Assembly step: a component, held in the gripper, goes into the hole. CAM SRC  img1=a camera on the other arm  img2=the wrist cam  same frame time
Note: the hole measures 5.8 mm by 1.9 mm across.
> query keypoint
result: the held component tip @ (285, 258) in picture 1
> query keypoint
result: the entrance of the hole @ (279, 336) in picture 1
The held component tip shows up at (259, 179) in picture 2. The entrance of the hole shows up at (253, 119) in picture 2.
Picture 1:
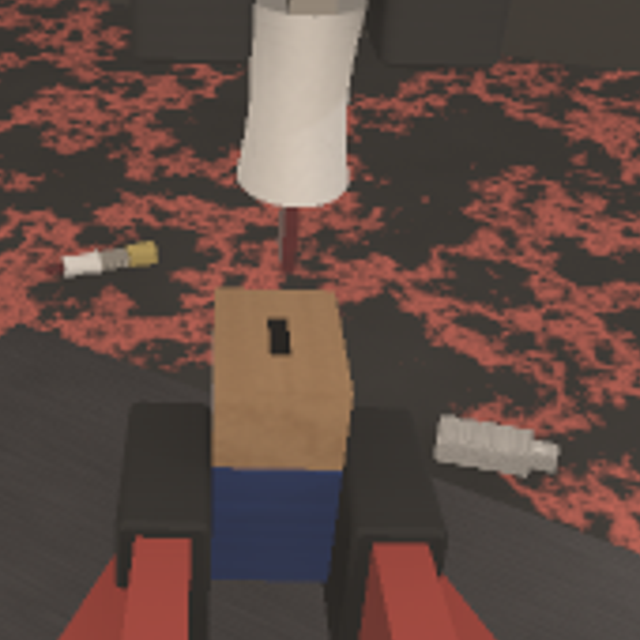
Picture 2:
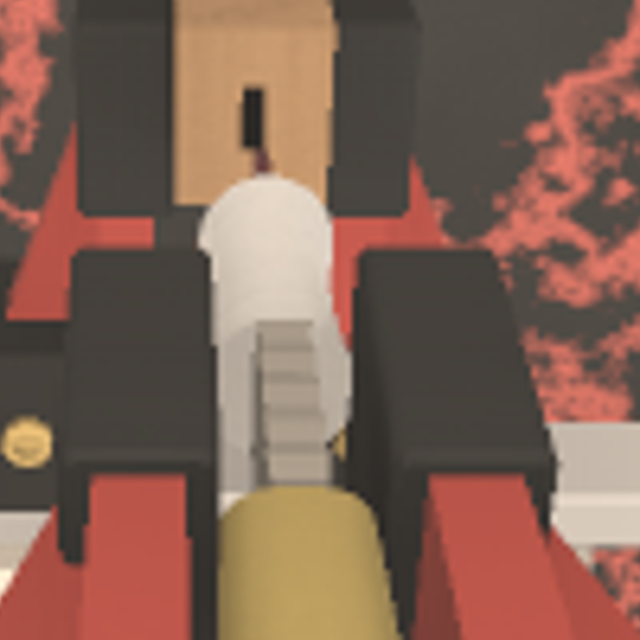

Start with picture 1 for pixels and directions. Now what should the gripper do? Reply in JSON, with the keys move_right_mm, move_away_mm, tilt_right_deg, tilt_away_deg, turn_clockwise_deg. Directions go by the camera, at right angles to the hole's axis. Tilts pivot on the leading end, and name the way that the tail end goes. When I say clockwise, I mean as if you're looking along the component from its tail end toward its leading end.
{"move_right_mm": 0.0, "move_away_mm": 0.0, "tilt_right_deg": 0, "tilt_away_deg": 0, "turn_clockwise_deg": 0}
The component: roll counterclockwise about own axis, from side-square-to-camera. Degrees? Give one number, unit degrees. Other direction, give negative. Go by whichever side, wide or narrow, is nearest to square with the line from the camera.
6
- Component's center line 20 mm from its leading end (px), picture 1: (304, 27)
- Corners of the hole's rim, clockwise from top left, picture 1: (267, 318), (287, 318), (291, 356), (270, 356)
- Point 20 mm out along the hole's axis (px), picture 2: (269, 278)
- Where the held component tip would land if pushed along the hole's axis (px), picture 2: (253, 119)
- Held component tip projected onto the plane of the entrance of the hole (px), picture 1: (279, 336)
